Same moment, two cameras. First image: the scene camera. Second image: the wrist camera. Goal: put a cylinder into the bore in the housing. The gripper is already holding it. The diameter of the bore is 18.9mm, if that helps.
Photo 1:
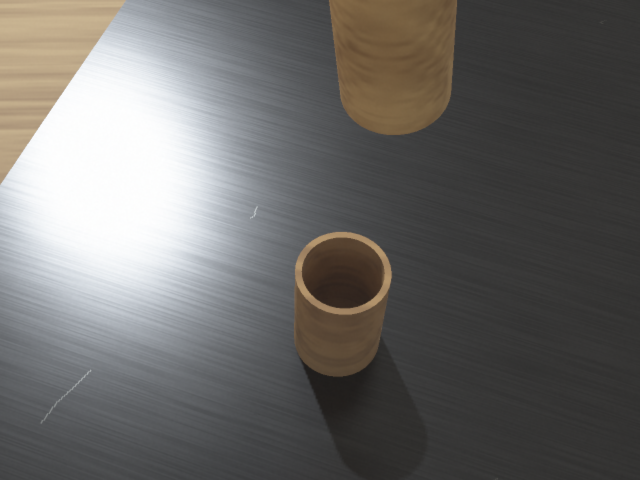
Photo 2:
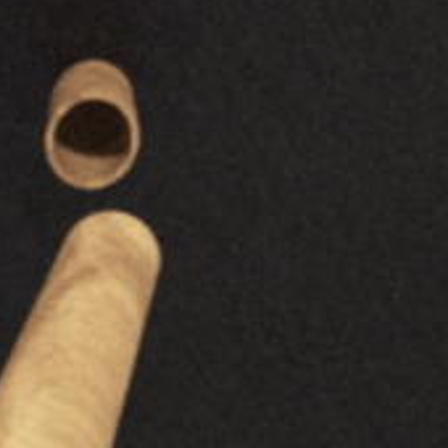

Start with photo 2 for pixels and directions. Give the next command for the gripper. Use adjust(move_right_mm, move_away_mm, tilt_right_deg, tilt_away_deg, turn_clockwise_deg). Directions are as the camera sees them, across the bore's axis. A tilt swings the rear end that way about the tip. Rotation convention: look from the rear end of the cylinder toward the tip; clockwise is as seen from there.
adjust(-2.8, -5.0, 9, 0, 0)
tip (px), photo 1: [395, 88]
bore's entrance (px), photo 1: [343, 272]
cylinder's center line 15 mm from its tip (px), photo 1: [393, 29]
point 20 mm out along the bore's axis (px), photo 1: [348, 222]
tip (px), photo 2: [109, 260]
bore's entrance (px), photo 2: [92, 141]
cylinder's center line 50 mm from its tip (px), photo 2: [61, 391]
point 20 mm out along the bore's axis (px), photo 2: [92, 166]
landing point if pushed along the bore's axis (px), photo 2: [104, 161]
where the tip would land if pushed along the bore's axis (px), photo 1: [367, 280]
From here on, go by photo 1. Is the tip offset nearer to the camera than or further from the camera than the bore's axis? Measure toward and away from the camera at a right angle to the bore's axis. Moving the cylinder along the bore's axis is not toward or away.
nearer
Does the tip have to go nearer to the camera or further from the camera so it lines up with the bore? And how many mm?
further, 1 mm
